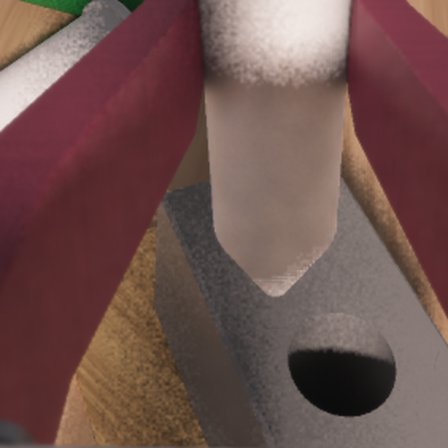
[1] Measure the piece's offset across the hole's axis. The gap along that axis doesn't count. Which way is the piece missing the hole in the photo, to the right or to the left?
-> It's missing it to the left.

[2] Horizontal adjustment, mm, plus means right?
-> 19.8 mm

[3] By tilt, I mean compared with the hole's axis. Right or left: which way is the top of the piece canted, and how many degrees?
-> Left, 6 degrees

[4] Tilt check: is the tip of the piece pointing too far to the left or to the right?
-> right
